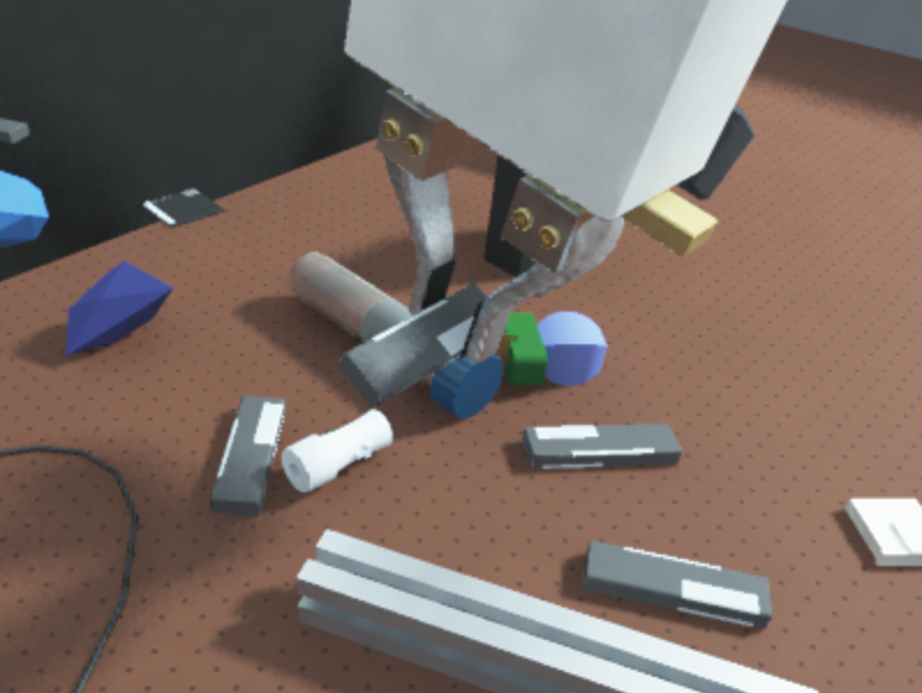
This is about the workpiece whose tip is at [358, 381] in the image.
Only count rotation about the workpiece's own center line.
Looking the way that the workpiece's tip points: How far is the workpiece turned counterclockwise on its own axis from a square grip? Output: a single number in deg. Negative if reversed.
+18

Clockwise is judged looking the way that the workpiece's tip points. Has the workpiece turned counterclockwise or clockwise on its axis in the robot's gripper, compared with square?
counterclockwise

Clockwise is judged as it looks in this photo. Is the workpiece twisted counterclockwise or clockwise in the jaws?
clockwise
